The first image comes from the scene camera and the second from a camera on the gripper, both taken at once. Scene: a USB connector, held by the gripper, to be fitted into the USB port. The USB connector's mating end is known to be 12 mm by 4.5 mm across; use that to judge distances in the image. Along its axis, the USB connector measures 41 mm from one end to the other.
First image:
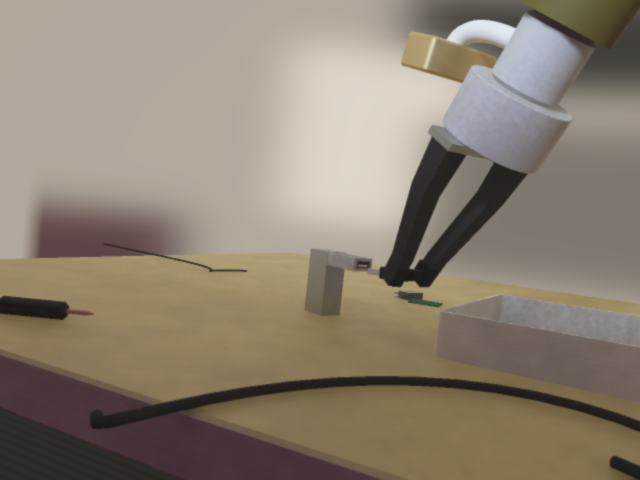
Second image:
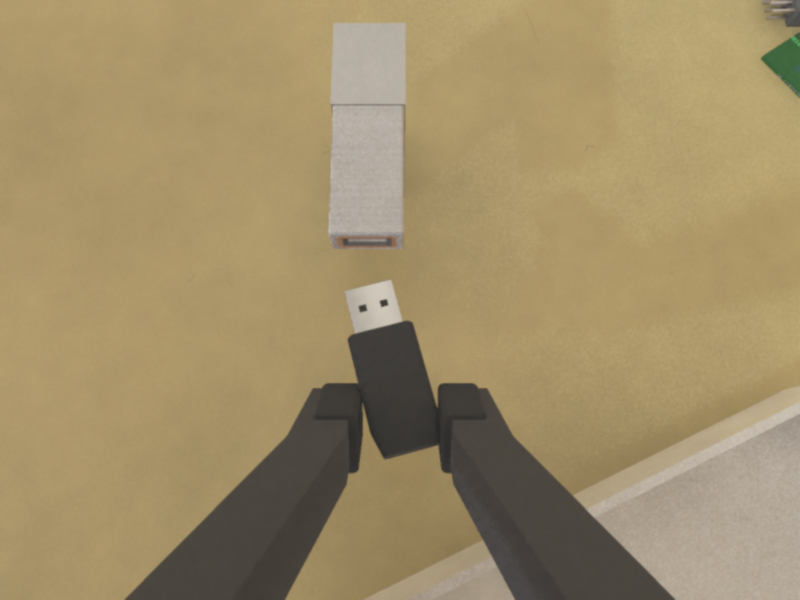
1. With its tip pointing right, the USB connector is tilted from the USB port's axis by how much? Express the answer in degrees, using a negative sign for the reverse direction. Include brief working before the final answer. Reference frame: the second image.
Tip at (368, 287)
30 mm back along its center line: (399, 404)
If it were straight, that would be at (366, 409)
The difference has a component of 32.3 px right
At about 4.28 px/mm, that's 32.3 / 4.28 = 7.5 mm
Its back end leans asin(7.5 / 30) = 14° that way, so its tip points left
=> -14
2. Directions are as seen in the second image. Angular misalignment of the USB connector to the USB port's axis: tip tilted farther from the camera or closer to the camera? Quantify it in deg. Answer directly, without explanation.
4° farther
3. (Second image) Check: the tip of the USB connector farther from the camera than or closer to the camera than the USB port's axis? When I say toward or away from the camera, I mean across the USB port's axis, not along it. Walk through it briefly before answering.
The second image: tip at (368, 287), USB port at (367, 242)
The first image: tip at (371, 271), USB port at (363, 264)
Let g be the gap along the axis, d the offset away from the second image's camera, and s the offset to the right in the second image
s ≈ 0.5 mm
In the second image it looks 11.4 mm out along the axis: 0.93 g + 0.37 d = 11.4
In the first image it looks 3.4 mm across the axis (down is positive): 1.0 d - 0.07 s = 3.4
Solving: g = 10.9 mm, d = 3.4 mm
=> farther
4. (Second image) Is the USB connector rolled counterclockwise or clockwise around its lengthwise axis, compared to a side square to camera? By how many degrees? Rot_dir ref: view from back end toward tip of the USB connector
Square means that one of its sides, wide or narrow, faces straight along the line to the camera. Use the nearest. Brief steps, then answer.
Across its tip, its midline runs from (344, 293) to (391, 282)
Square to the camera, that would run from (345, 293) to (391, 281)
So it's rolled about 2° clockwise
=> 2° clockwise
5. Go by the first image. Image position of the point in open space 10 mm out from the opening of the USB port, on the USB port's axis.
(371, 266)
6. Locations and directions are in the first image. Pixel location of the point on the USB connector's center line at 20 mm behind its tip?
(393, 273)
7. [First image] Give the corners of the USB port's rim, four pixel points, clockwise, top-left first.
(357, 261), (369, 262), (369, 268), (356, 267)
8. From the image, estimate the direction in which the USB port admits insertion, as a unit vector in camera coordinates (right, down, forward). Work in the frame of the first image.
[-0.57, -0.10, 0.82]
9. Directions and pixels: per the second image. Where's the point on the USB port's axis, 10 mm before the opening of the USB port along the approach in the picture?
(366, 280)
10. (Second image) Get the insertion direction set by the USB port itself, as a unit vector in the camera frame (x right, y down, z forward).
[0.00, -0.96, 0.28]
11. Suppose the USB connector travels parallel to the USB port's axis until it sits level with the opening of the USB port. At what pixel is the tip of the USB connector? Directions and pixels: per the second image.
(369, 247)
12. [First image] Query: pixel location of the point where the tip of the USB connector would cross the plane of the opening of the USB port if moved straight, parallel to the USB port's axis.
(363, 269)
